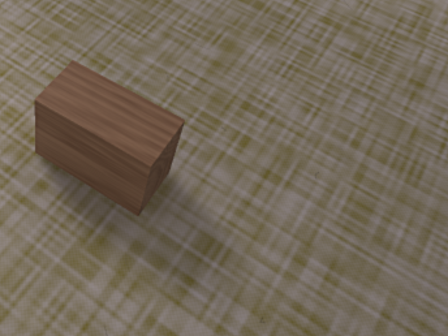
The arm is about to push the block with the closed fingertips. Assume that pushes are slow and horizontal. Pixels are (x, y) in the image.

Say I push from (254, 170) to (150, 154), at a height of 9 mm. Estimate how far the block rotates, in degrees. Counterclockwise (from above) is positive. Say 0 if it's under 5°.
0
